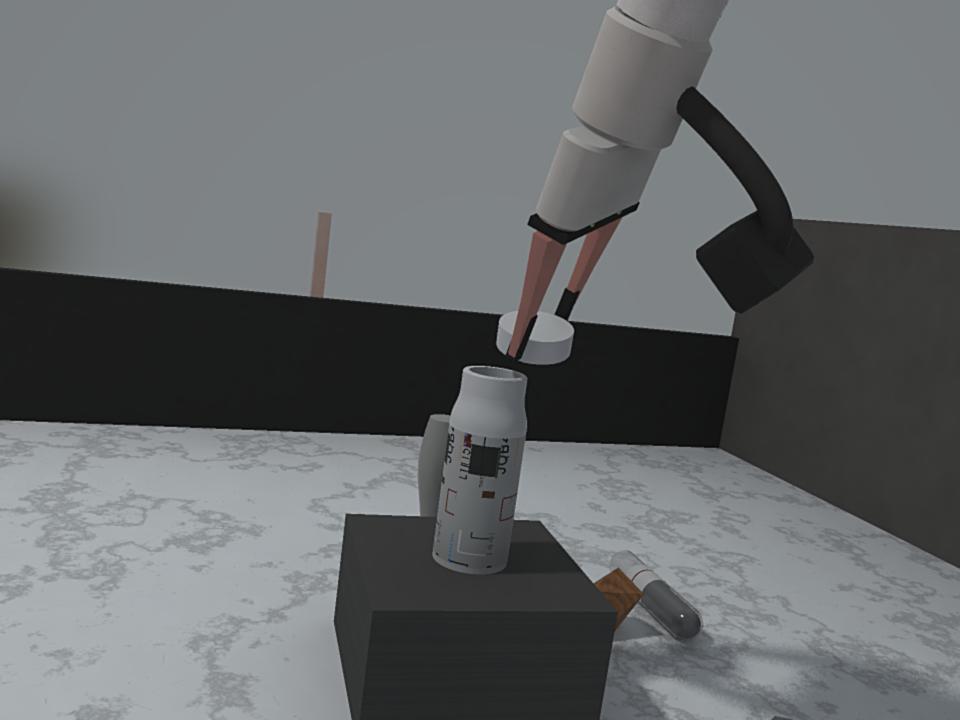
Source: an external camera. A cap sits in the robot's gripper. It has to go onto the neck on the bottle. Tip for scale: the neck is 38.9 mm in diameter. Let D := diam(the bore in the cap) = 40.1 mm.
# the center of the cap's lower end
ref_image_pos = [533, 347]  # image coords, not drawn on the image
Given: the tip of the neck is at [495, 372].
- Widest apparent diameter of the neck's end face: 62 px
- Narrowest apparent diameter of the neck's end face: 11 px
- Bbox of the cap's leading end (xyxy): [496, 331, 569, 364]
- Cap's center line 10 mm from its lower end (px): [535, 332]
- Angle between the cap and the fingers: 12°
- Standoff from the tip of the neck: 17 mm
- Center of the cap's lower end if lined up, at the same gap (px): [499, 344]
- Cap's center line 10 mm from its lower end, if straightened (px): [535, 331]
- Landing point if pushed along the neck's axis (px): [529, 375]
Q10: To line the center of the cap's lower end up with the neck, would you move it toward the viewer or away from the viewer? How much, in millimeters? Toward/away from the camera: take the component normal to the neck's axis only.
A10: Unclear from this view: probably between 11 mm toward and 3 mm away. A closer look or another angle would help.
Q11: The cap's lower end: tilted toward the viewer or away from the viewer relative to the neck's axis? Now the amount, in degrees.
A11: Away, 17°
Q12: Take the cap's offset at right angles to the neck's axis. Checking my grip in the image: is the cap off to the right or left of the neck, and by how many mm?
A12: Right, 20 mm
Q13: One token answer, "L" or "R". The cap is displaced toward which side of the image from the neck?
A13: R
